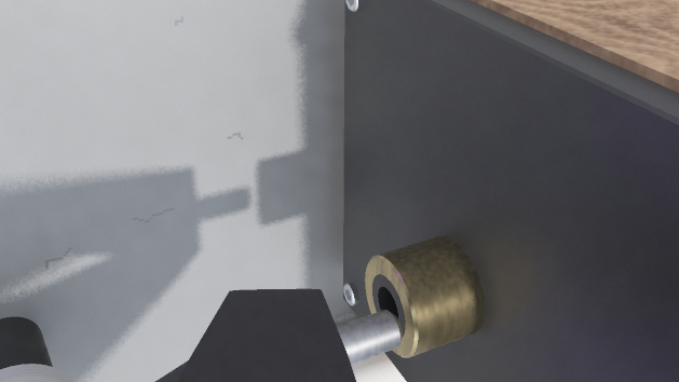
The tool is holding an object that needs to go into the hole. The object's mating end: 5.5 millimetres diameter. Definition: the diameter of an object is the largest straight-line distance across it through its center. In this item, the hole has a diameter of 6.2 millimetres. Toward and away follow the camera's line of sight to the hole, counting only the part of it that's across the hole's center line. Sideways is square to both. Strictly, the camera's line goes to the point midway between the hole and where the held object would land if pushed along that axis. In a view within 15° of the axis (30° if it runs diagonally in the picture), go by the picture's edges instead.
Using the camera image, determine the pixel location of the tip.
[395, 326]
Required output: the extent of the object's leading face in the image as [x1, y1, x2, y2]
[389, 313, 402, 340]
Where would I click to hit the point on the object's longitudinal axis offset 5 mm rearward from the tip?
[365, 337]
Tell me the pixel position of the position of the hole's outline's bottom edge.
[395, 327]
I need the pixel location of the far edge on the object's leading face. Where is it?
[390, 328]
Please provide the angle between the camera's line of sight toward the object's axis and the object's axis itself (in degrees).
66.4°
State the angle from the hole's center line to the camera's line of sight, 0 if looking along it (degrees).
66.5°
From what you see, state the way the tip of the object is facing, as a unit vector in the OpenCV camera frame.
[0.90, -0.18, 0.39]
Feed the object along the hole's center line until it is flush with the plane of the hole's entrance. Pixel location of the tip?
[404, 323]
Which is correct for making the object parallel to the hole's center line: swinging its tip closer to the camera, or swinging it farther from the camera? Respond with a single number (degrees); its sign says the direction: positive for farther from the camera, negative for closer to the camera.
0.0
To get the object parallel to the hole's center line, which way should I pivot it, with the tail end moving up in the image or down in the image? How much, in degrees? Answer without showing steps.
0.0°
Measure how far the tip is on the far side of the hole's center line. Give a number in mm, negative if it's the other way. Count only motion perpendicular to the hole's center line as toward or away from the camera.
-3.6
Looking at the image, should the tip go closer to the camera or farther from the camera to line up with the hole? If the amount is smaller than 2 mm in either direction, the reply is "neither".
farther
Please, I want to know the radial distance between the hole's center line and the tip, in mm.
4.7 mm
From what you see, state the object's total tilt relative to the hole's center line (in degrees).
0.0°
